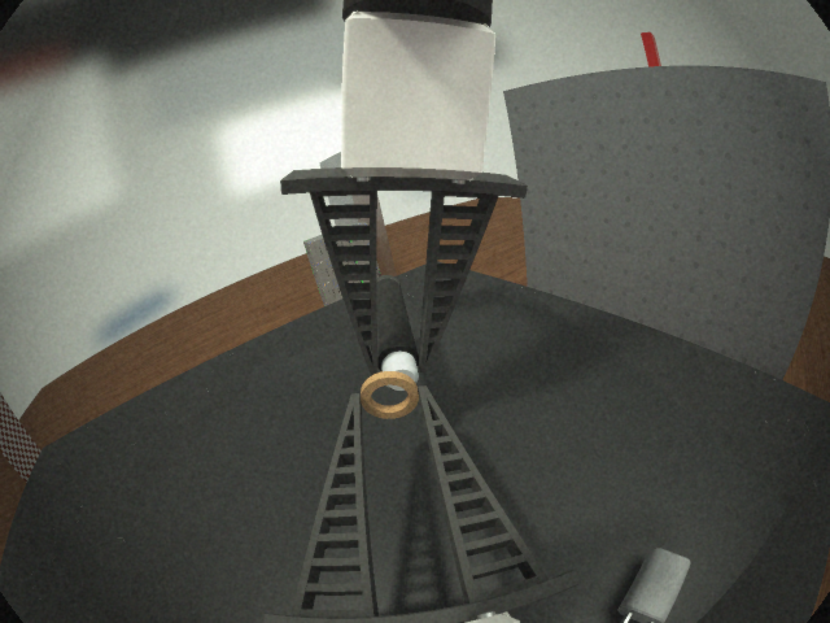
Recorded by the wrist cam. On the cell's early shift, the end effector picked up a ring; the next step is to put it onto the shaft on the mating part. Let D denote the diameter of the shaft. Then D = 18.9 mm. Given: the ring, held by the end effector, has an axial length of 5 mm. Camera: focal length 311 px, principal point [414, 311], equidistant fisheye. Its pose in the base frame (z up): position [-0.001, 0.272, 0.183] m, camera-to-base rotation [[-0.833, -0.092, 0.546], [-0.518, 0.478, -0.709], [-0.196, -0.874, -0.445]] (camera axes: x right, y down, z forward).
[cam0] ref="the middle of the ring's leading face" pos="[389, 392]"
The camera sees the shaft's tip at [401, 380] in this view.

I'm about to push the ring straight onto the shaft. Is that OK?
Not yet. Tilt the ring's rear end 2° to the right, pivoting on its leading end. Move the ring 7.1 mm to the right and 0.6 mm nearer to the camera. Then push it straight on.
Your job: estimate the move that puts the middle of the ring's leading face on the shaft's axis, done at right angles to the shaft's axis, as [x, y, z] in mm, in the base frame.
[-5.4, -4.5, -0.3]
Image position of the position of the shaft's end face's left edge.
[387, 382]
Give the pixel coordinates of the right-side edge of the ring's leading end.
[417, 389]
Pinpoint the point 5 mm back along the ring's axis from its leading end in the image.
[389, 399]
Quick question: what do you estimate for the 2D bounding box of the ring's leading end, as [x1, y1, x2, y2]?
[360, 370, 417, 411]
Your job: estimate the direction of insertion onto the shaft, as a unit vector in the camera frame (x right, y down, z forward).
[-0.15, -0.48, 0.86]
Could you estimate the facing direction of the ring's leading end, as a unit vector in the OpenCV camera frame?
[-0.11, -0.48, 0.87]
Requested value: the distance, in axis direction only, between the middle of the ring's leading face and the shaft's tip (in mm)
7.1
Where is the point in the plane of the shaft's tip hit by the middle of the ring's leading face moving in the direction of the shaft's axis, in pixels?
[388, 383]
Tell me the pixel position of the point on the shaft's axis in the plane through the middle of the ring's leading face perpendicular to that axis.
[403, 389]
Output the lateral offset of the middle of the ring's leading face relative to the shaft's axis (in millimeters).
7.1
